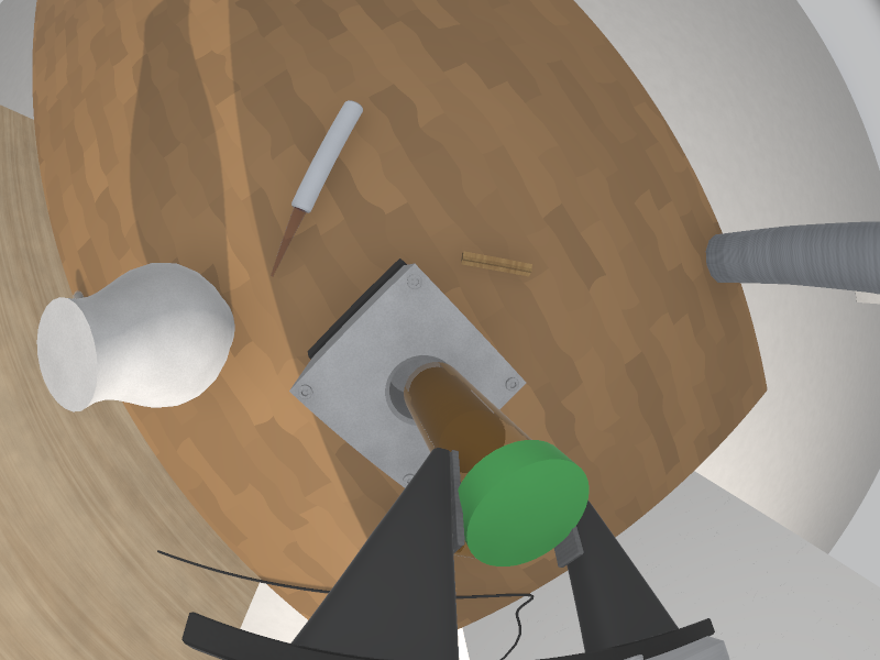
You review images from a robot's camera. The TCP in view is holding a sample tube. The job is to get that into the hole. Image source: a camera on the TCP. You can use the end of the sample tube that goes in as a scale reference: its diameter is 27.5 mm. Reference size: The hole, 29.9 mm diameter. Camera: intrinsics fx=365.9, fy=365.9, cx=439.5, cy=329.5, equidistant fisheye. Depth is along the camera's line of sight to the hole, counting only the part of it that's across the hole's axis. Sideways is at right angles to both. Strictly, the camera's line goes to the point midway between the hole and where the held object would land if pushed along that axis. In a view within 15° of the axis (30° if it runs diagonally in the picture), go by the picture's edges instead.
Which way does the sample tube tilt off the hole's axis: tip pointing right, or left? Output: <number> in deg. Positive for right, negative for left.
-5
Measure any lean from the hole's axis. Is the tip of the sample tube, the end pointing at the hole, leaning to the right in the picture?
No
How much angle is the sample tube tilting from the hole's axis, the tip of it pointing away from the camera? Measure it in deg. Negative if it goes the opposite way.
-4
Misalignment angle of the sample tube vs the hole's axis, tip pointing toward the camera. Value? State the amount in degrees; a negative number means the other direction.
4
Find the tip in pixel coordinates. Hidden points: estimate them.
[433, 390]
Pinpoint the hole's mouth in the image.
[422, 391]
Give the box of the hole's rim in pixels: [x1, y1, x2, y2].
[389, 359, 455, 421]
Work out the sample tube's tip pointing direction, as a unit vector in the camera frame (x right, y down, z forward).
[-0.27, -0.19, 0.94]
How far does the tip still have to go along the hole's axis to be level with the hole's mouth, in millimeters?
1.5 mm
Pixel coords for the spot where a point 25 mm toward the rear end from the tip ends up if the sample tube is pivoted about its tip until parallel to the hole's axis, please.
[443, 411]
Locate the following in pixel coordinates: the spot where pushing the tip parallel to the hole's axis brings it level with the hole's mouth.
[433, 389]
